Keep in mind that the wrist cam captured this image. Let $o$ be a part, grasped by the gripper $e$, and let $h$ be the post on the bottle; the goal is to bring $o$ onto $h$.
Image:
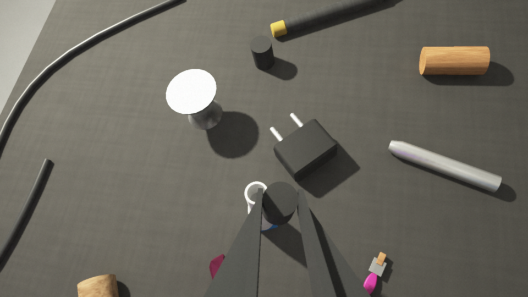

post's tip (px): [256, 192]
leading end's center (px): [277, 209]
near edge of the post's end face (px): [258, 204]
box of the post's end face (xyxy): [244, 181, 268, 204]
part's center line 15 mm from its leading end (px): [279, 203]
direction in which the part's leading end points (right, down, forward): [-0.03, 0.37, 0.93]
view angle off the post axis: 18°
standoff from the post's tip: 0.9 mm
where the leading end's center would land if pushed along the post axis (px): [277, 209]
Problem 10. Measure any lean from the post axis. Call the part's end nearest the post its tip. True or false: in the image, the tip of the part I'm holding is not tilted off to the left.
False
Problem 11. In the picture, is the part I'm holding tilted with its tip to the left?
Yes
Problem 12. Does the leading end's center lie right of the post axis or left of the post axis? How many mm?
10.1 mm right
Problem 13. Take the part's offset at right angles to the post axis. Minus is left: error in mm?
10.1 mm
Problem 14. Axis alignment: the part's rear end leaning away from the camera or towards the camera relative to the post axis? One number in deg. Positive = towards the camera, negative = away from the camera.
3
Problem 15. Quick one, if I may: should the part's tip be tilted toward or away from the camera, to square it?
Toward
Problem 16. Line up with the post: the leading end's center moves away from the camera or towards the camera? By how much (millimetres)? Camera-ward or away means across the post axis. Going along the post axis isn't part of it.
11.6 mm away
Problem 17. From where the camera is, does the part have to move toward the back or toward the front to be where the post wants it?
back
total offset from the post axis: 15.4 mm
